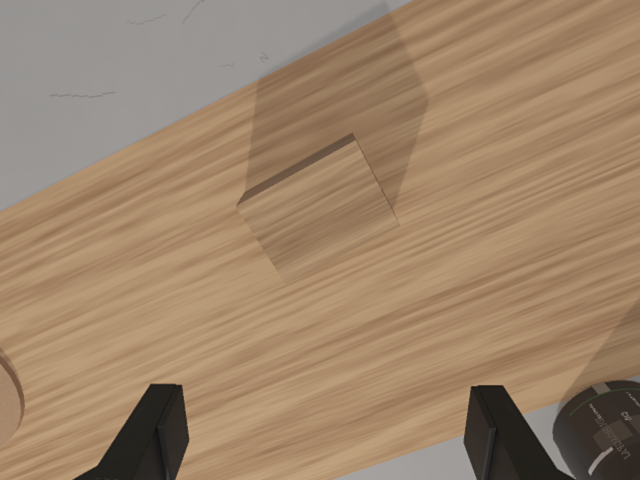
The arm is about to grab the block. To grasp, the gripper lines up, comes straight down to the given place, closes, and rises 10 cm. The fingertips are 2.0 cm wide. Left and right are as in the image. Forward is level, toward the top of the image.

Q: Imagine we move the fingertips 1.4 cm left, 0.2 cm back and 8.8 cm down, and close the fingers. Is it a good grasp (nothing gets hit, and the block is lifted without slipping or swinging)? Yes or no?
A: No

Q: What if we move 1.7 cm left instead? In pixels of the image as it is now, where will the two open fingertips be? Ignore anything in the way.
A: (129, 412) and (408, 413)

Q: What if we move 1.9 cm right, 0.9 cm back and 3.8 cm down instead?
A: (267, 361) and (484, 362)

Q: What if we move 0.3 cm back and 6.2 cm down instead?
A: (229, 312) and (423, 313)

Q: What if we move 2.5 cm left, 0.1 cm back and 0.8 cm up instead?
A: (86, 436) and (381, 437)
